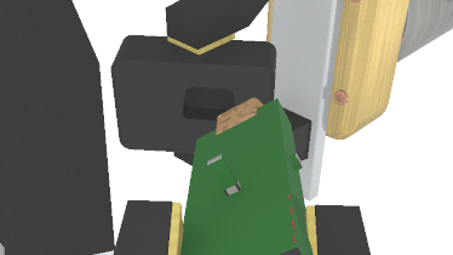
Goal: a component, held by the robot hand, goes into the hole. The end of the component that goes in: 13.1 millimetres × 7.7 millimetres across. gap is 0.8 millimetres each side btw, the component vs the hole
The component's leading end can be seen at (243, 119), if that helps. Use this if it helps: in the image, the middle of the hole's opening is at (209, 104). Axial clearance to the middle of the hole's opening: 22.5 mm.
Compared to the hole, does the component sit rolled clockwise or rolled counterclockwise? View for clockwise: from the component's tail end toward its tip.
counterclockwise
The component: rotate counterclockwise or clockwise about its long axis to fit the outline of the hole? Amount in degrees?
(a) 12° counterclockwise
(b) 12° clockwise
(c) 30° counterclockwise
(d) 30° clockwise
d
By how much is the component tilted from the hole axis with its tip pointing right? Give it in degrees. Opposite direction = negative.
-2
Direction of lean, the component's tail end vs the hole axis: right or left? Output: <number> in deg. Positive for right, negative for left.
2
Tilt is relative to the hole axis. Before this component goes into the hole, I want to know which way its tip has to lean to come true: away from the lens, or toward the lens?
Toward the lens
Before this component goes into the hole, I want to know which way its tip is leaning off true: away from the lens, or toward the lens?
Away from the lens
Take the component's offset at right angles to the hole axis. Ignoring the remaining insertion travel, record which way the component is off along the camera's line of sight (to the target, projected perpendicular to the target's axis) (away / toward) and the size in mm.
Toward, 10.6 mm
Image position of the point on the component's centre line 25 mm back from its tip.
(243, 173)
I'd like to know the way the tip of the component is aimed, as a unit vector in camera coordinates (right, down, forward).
[0.01, -0.62, 0.78]
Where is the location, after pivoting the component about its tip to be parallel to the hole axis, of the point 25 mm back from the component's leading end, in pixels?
(236, 183)
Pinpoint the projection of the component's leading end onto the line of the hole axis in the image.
(200, 151)
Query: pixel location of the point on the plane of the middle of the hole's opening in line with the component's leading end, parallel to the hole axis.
(248, 73)
